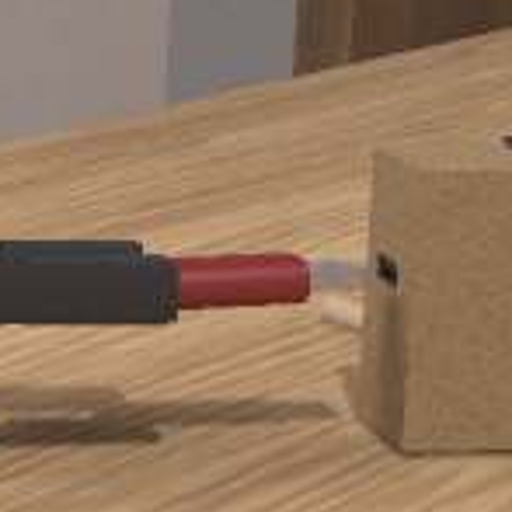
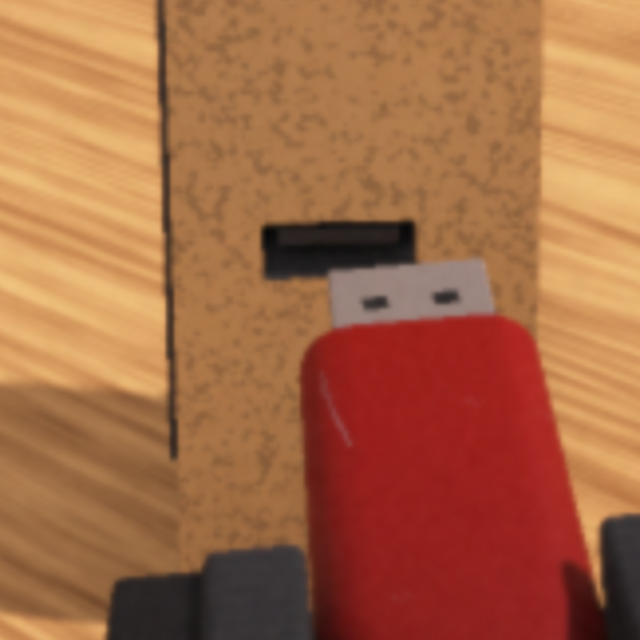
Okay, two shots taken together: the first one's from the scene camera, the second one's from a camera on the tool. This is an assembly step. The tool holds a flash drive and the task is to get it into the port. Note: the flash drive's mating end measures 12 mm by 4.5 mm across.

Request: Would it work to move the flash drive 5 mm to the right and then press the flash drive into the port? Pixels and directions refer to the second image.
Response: No. That move goes the wrong way. Tilt the flash drive's back end 2.7° toward the viewer, pivoting on its tip. Turn it 4.3° clockwise, as seen from its back end. Move the flash drive 5 mm to the left. Then guide it straight in.
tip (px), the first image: [356, 274]
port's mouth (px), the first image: [387, 270]
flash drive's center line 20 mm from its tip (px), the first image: [259, 279]
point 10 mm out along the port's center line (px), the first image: [339, 271]
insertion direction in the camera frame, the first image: [0.97, -0.01, 0.23]
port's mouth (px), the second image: [339, 250]
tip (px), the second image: [407, 289]
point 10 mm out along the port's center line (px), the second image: [346, 306]
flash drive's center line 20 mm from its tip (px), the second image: [428, 432]
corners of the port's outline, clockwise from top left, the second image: [261, 223], [417, 219], [417, 276], [262, 280]
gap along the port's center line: 8 mm
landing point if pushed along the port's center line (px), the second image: [398, 244]
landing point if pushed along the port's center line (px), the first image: [394, 274]
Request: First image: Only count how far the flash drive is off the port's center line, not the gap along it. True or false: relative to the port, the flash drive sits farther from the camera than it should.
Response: False
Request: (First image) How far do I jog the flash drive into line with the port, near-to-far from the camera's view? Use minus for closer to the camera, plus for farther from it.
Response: +5 mm
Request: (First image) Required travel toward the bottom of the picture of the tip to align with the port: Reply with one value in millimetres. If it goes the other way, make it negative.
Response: -1
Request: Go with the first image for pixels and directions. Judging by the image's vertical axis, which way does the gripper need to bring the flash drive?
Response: Up
